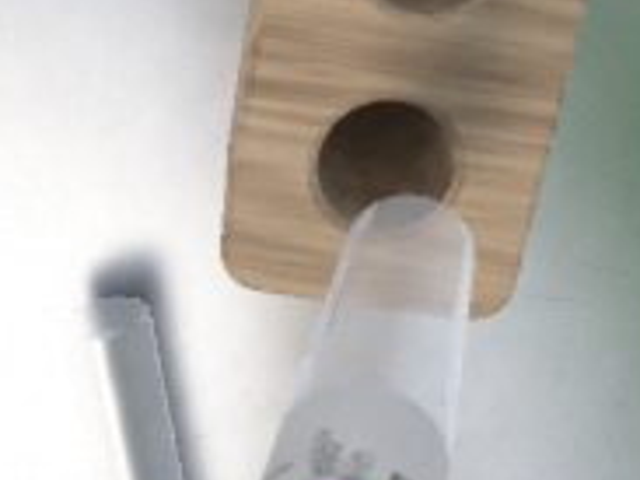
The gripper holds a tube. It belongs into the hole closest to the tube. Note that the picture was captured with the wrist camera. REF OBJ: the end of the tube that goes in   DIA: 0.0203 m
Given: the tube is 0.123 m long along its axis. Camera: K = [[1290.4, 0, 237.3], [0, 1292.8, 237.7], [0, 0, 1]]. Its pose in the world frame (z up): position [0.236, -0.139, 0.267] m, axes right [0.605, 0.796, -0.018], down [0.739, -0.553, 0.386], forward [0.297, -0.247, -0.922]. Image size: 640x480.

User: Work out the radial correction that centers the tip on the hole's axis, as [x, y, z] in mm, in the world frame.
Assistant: [-6.4, 2.1, 0.0]
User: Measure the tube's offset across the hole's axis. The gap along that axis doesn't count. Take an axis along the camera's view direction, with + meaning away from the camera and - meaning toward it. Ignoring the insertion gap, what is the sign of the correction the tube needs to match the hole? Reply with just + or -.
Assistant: -
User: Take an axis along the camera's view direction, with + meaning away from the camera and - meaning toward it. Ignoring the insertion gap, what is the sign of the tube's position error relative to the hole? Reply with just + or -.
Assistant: +
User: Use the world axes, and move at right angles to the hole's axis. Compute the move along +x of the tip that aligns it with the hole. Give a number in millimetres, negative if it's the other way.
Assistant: -6
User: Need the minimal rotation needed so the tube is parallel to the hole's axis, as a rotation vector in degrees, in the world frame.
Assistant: [-9, 6, 0]
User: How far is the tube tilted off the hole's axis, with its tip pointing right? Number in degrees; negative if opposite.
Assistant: 11.0
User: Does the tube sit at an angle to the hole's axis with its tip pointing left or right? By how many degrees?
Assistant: Right, 11.0°
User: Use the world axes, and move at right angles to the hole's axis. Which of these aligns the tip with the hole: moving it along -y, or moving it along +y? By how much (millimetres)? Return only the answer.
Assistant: +y, 2 mm
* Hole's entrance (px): [386, 169]
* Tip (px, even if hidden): [410, 252]
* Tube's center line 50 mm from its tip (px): [372, 410]
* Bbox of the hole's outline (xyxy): [317, 102, 456, 234]
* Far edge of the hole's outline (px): [403, 231]
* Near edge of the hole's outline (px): [369, 105]
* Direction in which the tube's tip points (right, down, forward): [0.21, -0.38, 0.90]
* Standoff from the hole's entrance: 21 mm
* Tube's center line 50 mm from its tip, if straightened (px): [453, 412]
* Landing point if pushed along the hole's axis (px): [397, 204]
